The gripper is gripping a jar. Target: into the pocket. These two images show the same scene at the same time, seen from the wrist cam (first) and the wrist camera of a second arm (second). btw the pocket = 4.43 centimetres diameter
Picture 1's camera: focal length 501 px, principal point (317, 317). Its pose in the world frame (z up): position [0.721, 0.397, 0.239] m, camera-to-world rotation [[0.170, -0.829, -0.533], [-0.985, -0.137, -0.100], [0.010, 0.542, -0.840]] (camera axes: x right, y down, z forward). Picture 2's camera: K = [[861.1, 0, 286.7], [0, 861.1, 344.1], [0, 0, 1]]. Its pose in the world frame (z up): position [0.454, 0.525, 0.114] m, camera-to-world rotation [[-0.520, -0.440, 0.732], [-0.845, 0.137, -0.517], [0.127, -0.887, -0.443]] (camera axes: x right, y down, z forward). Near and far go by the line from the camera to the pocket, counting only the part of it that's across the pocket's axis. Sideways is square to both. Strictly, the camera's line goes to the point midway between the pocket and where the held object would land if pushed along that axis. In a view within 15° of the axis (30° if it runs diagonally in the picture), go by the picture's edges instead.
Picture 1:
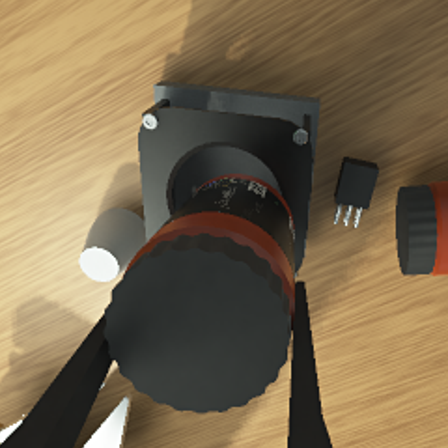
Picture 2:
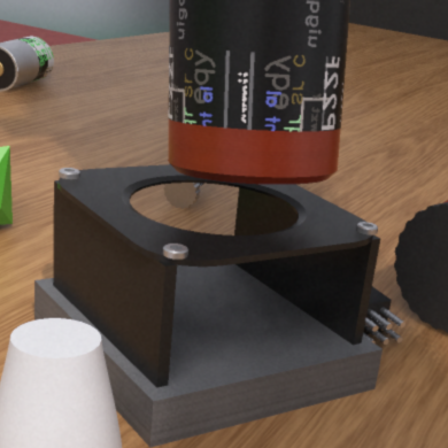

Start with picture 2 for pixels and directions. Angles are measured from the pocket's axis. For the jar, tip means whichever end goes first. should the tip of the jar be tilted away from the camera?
yes

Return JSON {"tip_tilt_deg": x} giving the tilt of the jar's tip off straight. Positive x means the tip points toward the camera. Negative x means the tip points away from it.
{"tip_tilt_deg": 8}

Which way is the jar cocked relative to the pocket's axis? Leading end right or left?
right

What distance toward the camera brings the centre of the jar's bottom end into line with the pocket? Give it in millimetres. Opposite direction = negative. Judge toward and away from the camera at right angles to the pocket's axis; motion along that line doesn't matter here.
-1.9
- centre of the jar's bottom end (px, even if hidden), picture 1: (239, 228)
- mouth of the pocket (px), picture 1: (227, 203)
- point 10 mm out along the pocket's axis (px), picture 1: (223, 212)
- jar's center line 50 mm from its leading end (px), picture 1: (223, 270)
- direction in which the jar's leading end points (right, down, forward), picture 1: [-0.05, -0.41, 0.91]
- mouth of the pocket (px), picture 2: (215, 202)
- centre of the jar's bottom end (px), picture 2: (252, 172)
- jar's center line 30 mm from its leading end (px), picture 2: (258, 48)
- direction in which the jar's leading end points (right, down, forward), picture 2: [-0.06, 0.94, 0.32]
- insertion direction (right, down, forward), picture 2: [-0.13, 0.89, 0.44]
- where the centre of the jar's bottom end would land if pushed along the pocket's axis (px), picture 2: (248, 208)
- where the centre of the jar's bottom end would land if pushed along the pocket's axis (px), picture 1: (242, 219)
